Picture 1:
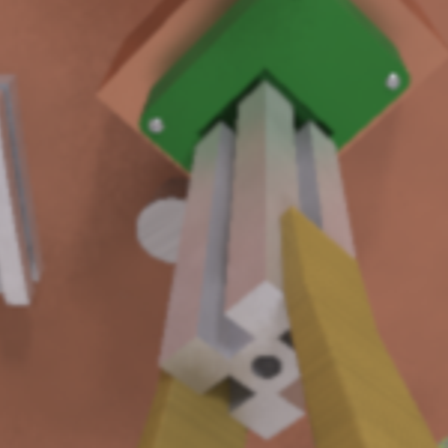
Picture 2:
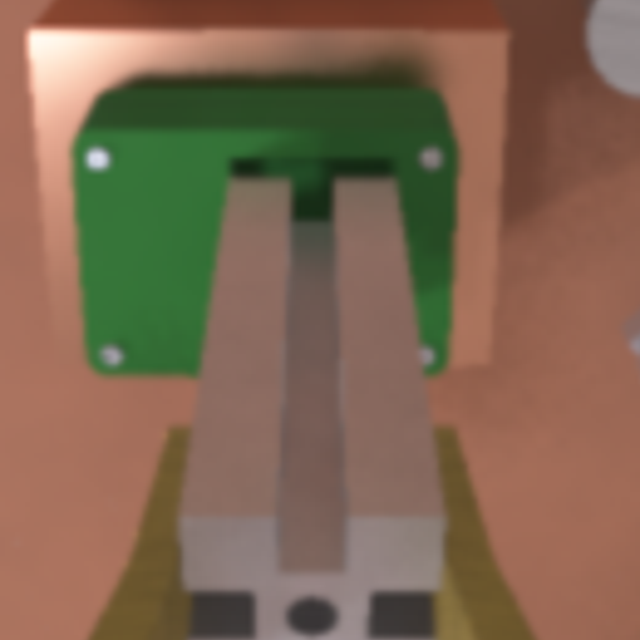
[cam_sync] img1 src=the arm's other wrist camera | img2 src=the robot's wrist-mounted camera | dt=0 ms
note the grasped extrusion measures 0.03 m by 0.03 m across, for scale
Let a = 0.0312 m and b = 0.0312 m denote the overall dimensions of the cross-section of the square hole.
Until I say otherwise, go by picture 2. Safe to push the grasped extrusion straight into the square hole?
Yes. It's lined up and straight, so slide it straight in.
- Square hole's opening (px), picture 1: (265, 133)
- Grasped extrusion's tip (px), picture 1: (265, 145)
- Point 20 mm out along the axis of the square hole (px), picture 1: (265, 161)
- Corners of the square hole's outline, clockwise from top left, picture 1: (195, 133), (265, 67), (335, 132), (266, 194)
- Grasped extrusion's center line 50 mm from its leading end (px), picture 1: (266, 231)
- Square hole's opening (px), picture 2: (312, 234)
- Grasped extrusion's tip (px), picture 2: (312, 253)
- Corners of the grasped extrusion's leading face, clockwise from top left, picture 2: (229, 178), (394, 178), (391, 324), (233, 324)
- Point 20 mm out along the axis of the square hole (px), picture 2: (312, 280)
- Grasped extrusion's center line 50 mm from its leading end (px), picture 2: (312, 393)
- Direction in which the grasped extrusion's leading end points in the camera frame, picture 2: [0.00, -0.34, 0.94]
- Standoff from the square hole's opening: 8.6 mm
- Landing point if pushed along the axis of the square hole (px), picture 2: (312, 234)
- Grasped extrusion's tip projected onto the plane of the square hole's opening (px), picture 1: (265, 133)
